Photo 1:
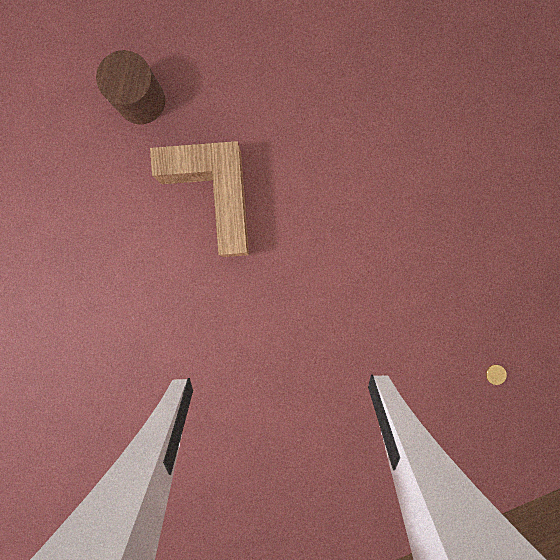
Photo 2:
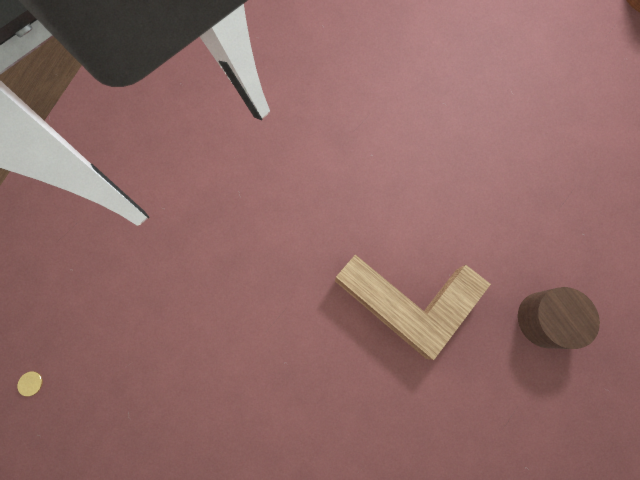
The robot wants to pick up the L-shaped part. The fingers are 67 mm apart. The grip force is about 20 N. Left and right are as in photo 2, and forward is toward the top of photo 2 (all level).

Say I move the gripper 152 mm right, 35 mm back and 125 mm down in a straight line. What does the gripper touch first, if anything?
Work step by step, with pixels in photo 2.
Path of the gripper's tip: (204, 165) to (449, 282)
Height above the table: 178 mm to 53 mm
Nothing is in the way.
Answer: Nothing
